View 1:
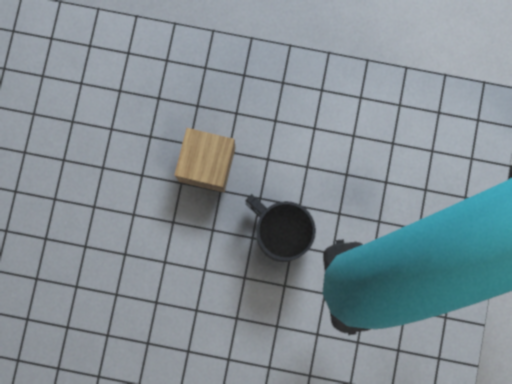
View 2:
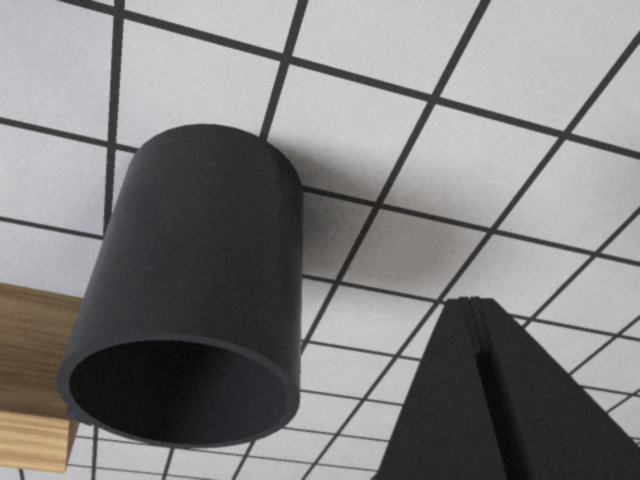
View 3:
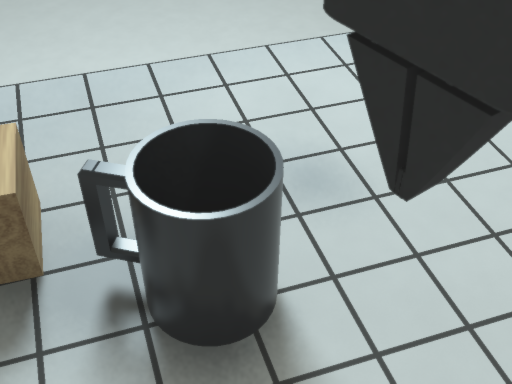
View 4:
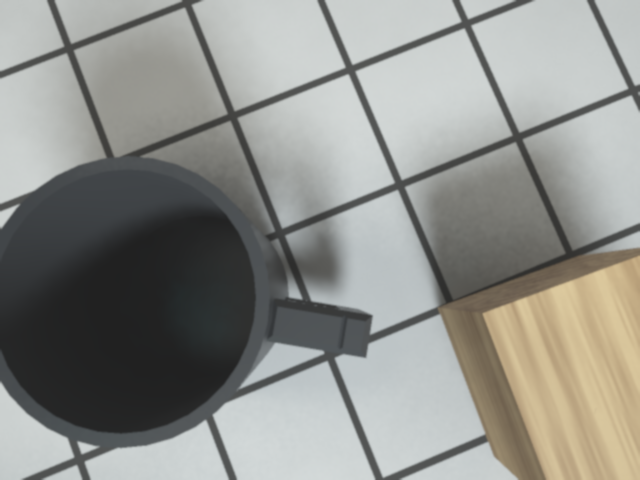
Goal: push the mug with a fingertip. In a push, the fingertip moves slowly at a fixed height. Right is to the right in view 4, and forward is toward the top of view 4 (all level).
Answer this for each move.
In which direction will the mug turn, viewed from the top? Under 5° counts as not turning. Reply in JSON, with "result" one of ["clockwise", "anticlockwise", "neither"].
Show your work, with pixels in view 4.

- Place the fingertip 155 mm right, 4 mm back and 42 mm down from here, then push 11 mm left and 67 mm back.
Center of mass: (194, 299)
Path: (363, 237) to (327, 458)
Looking along the push, its line passes 53 mm left of the center of mass.
Pushing on the left turns it clockwise.
Answer: {"result": "clockwise"}
